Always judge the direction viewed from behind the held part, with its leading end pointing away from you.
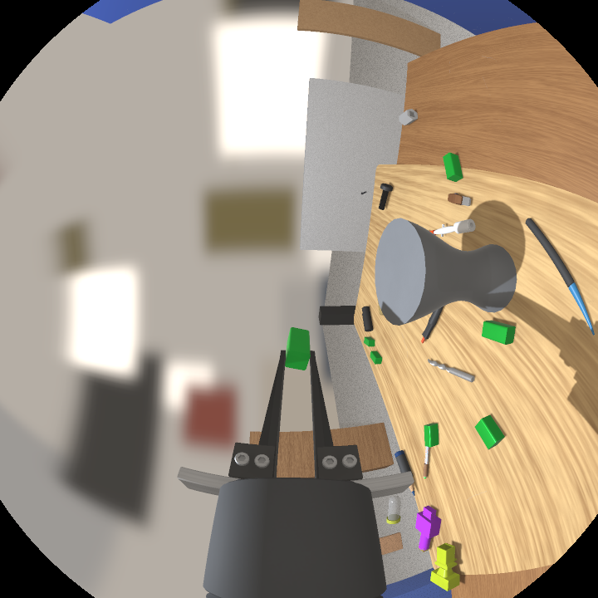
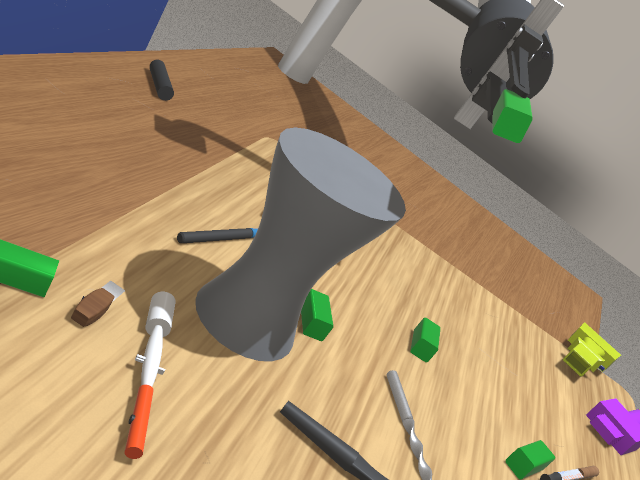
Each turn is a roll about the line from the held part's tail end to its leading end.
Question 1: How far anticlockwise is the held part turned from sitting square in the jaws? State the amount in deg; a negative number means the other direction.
-12

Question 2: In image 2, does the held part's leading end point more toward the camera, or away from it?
toward
